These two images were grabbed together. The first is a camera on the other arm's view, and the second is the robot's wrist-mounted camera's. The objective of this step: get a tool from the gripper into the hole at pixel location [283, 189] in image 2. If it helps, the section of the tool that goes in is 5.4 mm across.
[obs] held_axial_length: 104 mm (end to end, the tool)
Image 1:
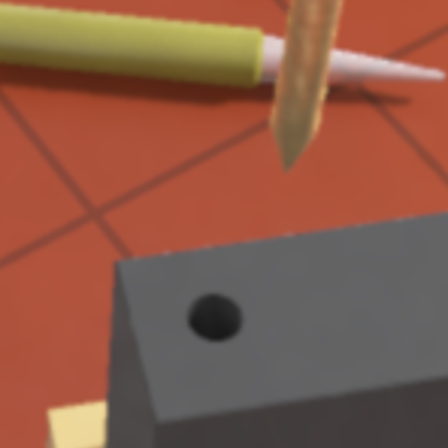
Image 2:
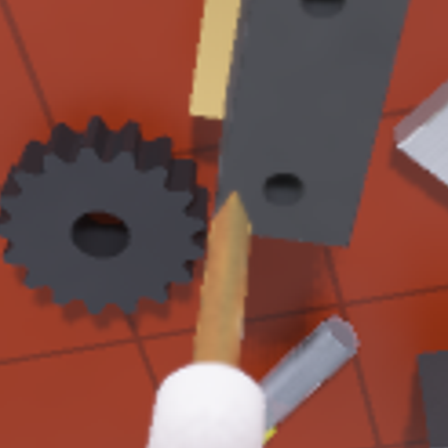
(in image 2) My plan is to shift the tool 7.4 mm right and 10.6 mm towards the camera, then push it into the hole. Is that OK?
No. That move goes the wrong way. Move the tool 7.4 mm right and 10.6 mm away from the camera. Then push it straight in.
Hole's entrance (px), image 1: x=214, y=317
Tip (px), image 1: x=286, y=169
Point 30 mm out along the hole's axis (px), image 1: x=233, y=169
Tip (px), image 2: x=234, y=194
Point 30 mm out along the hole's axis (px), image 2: x=282, y=316
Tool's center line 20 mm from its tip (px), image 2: x=224, y=281
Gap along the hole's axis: 16.1 mm
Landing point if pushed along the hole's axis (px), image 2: x=239, y=133
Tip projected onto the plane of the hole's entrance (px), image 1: x=274, y=247
